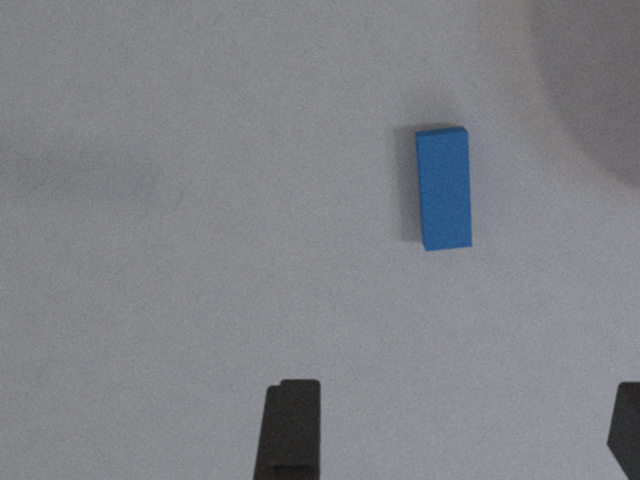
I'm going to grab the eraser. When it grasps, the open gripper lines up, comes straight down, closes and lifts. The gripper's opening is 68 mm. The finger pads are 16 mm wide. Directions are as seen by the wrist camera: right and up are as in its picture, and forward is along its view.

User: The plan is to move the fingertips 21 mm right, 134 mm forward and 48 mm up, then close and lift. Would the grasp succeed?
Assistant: Yes

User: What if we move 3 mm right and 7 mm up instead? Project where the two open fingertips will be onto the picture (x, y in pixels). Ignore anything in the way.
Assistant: (331, 384) and (622, 386)

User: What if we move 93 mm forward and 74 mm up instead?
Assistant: (320, 151) and (499, 151)

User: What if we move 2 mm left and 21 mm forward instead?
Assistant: (312, 390) and (566, 392)
